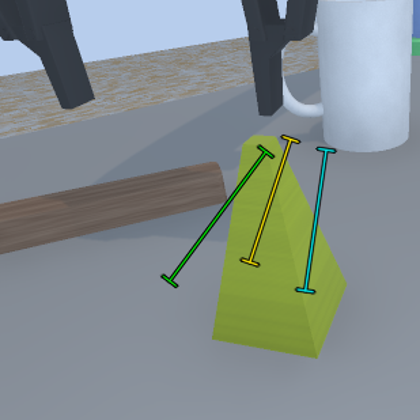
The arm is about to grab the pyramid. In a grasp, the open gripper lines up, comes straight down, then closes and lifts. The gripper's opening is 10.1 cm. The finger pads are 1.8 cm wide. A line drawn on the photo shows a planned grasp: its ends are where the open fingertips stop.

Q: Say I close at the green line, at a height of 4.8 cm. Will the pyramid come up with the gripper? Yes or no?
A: No
